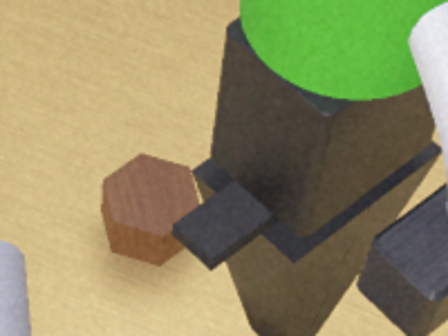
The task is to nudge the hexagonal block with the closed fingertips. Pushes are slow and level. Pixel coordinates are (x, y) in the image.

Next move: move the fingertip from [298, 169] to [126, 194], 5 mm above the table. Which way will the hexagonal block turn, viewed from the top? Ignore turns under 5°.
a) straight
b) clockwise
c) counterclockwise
c
